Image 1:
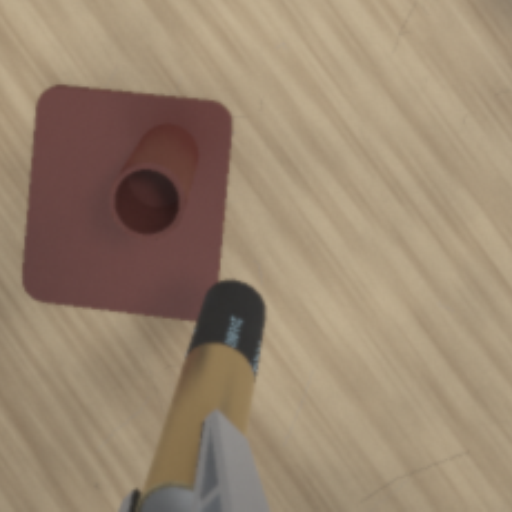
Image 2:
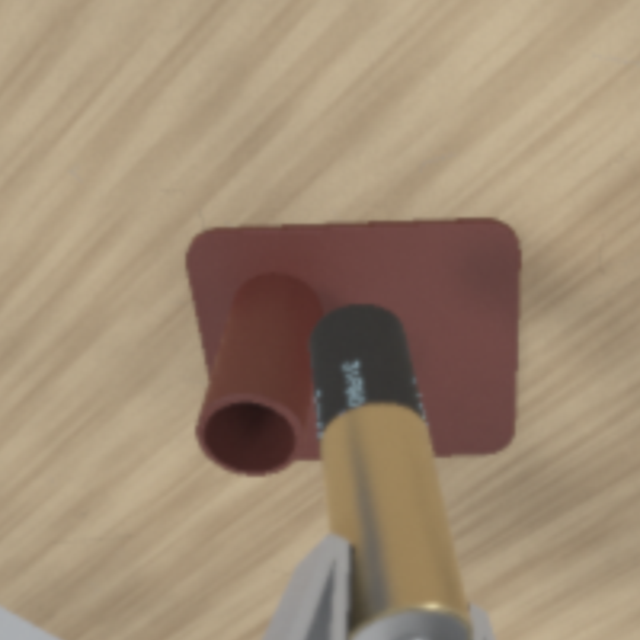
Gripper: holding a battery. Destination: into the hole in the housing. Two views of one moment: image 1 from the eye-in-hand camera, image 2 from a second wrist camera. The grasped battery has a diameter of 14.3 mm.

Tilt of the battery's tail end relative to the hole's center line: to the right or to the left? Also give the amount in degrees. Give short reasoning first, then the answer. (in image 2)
Tip at [357, 339]
30 mm back along its center line: [384, 499]
If it were straight, that would be at [345, 481]
The difference has a component of 42.5 px to the right
At about 8.2 px/mm, that's 42.5 / 8.2 = 5.2 mm
Its tail end leans asin(5.2 / 30) = 10° that way, so its tip points to the left
Answer: right, 10°
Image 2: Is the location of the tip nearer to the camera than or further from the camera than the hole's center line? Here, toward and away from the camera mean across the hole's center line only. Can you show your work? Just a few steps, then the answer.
Image 2: tip at [357, 339], hole at [249, 438]
Image 1: tip at [234, 307], hole at [146, 201]
Let g be the gap along the axis, d the offset away from image 2's camera, and s the offset to the right in image 2
s ≈ 14.0 mm
In image 2 it looks -17.2 mm out along the axis: 0.67 g + 0.74 d - 0.05 s = -17.2
In image 1 it looks 27.6 mm across the axis (right is positive): -1.0 d + 0.1 s = 27.6
Solving: g = 4.3 mm, d = -26.2 mm
Answer: nearer
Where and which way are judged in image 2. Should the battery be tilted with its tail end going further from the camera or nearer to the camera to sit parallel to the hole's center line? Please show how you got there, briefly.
Tip at [357, 339]
30 mm back along its center line: [384, 499]
If it were straight, that would be at [345, 481]
The difference has a component of 15.0 px further from the camera
At about 6.04 px/mm, that's 15.0 / 6.04 = 2.5 mm
Its tail end leans asin(2.5 / 30) = 5° that way, so its tip points nearer to the camera
Answer: nearer
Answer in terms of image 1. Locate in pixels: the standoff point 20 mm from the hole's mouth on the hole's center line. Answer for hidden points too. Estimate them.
[130, 237]
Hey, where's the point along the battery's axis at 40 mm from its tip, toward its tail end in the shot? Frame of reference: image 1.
[196, 466]
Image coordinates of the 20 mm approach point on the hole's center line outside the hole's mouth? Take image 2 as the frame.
[230, 527]
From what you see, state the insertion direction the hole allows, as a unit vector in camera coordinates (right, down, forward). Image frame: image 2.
[0.01, -0.56, 0.83]
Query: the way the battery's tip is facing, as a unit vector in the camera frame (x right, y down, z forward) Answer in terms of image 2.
[-0.14, -0.65, 0.75]
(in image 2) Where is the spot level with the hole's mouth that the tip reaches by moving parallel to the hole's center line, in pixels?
[358, 321]
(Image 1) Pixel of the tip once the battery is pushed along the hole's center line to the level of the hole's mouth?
[235, 297]
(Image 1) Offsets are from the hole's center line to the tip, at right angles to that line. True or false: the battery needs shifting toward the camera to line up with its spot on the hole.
True
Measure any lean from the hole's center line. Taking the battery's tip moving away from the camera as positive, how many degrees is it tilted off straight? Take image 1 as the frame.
-9°
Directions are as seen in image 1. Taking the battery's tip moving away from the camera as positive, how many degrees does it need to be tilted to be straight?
9°
